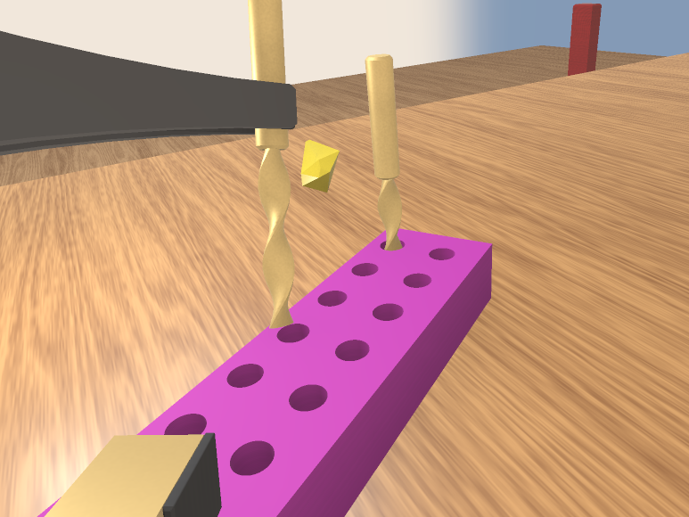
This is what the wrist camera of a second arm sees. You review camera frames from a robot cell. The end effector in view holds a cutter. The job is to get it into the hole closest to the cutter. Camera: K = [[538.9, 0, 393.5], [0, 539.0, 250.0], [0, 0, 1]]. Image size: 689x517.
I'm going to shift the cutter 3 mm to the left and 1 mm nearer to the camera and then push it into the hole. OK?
Not yet. That move goes the wrong way. Tilt the cutter's rear end 7.4° to the left and 19.5° nearer to the camera, pivoting on its leading end. Move the cutter 3 mm to the right and 1 mm nearer to the camera. Then push it straight in.
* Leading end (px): (281, 324)
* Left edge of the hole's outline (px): (276, 336)
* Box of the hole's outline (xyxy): [276, 323, 309, 342]
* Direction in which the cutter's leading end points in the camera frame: [0.03, 0.99, 0.11]
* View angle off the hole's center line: 55.9°
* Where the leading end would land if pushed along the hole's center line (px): (283, 333)
